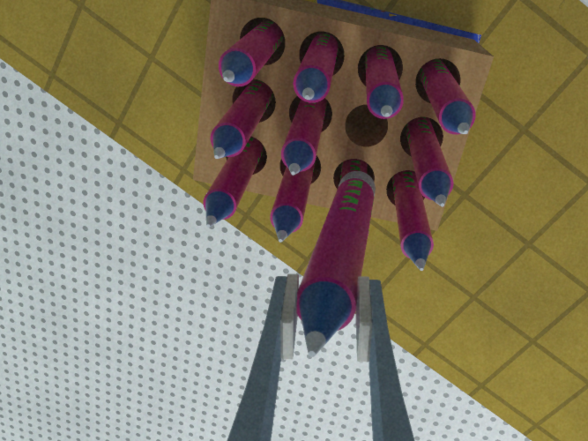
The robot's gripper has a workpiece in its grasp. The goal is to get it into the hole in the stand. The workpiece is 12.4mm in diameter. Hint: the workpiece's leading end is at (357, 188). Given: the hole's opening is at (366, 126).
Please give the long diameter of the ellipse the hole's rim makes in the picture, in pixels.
43 px
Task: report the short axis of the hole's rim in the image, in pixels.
42 px
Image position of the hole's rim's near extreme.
(366, 104)
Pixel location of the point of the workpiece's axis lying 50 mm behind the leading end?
(343, 239)
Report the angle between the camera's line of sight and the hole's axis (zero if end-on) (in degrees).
16°
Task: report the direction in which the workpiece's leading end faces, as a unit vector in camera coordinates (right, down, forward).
[0.10, -0.37, 0.92]
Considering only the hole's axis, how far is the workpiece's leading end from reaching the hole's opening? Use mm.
69.2 mm
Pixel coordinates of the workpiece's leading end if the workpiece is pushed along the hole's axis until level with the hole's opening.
(358, 130)
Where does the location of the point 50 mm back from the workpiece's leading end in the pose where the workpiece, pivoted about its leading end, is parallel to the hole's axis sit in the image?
(356, 258)
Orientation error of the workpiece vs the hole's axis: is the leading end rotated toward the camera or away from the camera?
away
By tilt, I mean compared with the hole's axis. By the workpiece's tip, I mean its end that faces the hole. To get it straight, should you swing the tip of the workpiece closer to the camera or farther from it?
closer
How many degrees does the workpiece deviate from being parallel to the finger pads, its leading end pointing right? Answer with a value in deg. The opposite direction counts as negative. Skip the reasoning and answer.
6
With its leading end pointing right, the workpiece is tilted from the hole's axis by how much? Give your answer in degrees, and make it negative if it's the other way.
4
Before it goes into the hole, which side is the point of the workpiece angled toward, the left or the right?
It's angled toward the right.
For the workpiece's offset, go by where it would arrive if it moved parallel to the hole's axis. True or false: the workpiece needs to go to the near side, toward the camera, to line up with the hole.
True
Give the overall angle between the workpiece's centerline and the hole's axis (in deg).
7°
